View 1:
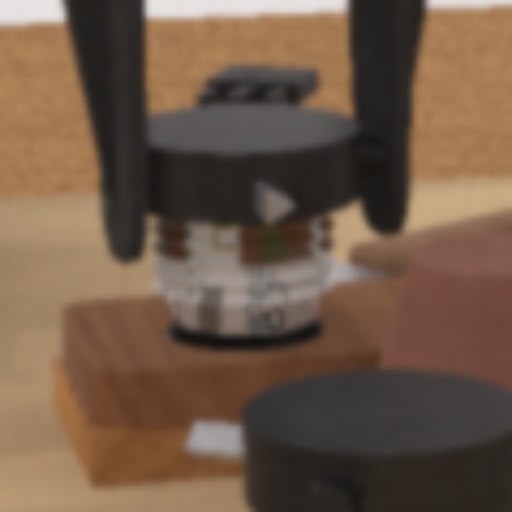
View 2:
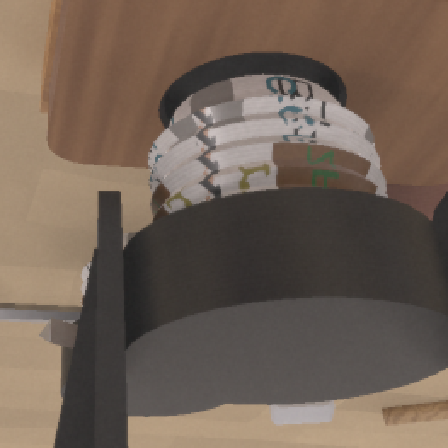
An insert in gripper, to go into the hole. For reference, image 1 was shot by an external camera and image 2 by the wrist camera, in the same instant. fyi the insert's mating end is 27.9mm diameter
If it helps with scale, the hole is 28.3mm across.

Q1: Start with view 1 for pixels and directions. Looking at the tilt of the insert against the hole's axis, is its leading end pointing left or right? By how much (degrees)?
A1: 0°
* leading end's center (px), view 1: (244, 315)
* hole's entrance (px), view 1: (245, 329)
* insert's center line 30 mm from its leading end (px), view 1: (242, 158)
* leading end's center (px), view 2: (253, 122)
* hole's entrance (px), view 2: (251, 107)
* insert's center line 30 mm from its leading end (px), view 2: (283, 313)
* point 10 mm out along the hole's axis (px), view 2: (260, 162)
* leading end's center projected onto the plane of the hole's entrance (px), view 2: (251, 107)
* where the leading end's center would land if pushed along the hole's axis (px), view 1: (245, 329)
